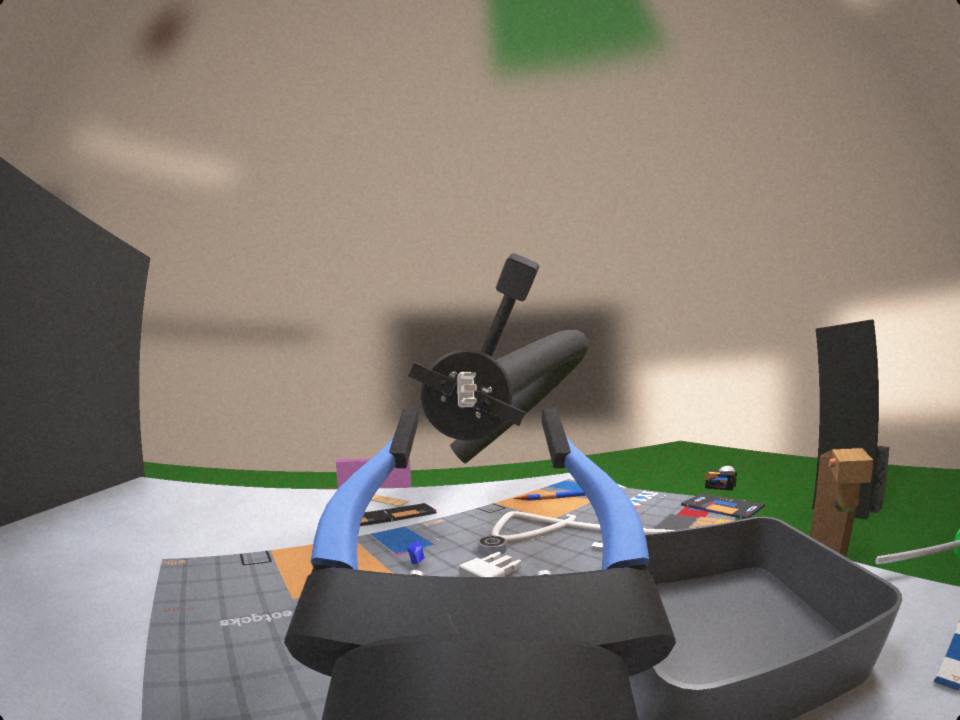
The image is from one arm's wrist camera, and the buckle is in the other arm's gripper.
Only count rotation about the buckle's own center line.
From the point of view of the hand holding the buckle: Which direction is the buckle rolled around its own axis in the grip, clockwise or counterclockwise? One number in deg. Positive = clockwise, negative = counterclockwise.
+26

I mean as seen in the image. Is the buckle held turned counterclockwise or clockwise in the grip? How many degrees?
Counterclockwise, 26°

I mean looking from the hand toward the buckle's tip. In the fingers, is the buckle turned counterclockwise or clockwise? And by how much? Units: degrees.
Clockwise, 26°

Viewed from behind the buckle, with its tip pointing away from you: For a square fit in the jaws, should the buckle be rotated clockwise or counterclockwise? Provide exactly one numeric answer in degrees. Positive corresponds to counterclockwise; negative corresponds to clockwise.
+26
